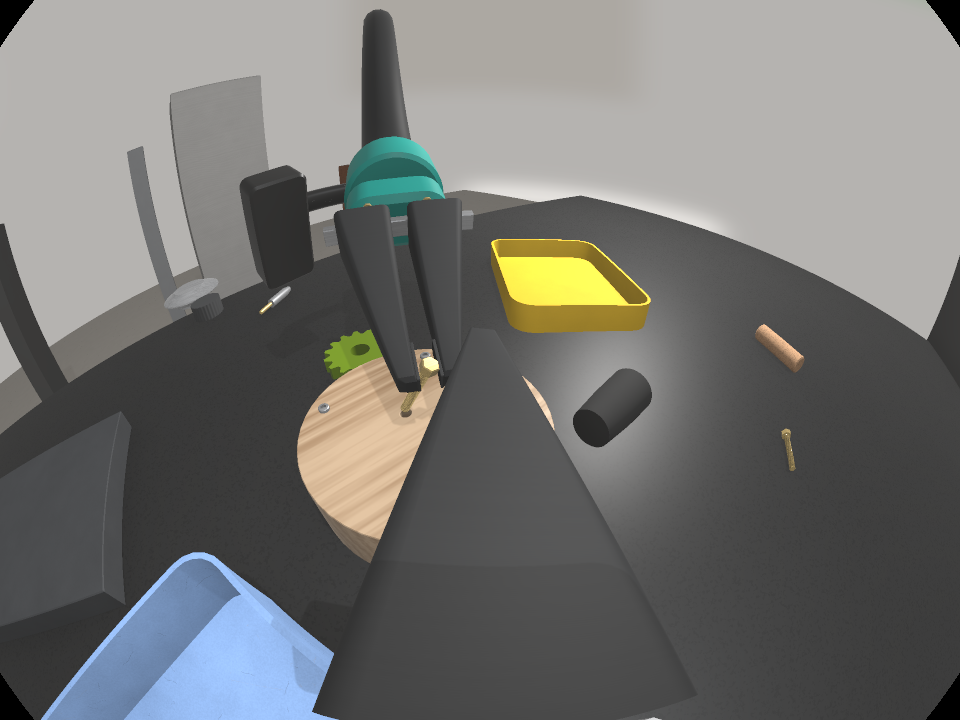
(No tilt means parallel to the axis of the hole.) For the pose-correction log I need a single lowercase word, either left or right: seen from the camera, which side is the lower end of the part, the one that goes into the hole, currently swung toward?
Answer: left
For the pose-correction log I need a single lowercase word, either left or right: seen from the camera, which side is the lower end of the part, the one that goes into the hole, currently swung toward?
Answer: left
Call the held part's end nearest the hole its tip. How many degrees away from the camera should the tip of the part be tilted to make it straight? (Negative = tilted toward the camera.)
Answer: -20°
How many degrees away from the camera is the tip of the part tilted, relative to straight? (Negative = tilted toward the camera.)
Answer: 20°
